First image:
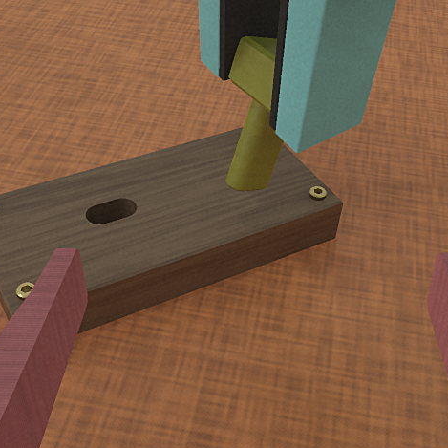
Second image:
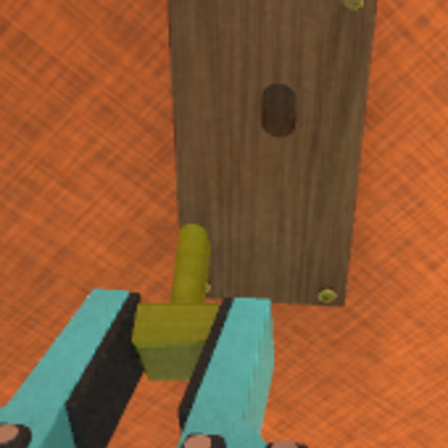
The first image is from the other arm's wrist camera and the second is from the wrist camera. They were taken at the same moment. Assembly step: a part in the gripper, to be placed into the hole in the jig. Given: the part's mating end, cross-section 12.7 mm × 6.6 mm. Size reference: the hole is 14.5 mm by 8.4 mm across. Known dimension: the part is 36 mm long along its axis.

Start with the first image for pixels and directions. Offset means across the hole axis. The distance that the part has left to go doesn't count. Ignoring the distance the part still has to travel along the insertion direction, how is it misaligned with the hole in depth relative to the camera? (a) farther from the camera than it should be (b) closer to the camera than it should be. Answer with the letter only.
b

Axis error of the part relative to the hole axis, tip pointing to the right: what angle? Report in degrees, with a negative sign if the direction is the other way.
-14

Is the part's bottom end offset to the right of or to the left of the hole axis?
right

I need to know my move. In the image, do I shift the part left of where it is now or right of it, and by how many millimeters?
Left of it, 36.3 mm

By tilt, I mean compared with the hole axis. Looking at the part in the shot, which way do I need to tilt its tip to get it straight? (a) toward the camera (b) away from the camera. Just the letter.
b

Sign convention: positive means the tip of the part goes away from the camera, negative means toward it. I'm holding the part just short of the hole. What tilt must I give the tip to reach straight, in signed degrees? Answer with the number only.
9

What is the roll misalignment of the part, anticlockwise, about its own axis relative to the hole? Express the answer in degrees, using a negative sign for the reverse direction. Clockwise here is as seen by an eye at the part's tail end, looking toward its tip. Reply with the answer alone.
+5

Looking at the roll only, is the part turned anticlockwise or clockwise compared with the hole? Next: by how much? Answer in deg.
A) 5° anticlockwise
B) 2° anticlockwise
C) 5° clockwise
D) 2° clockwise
A
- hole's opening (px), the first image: [111, 210]
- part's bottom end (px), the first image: [246, 185]
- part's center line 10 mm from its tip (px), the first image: [257, 152]
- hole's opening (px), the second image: [278, 111]
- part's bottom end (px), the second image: [195, 237]
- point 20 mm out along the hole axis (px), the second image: [272, 153]
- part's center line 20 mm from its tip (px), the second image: [187, 304]
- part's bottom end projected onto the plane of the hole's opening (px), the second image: [202, 211]
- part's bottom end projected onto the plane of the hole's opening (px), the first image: [243, 218]

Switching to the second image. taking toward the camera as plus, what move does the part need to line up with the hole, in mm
+34.0 mm

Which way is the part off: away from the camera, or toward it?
away
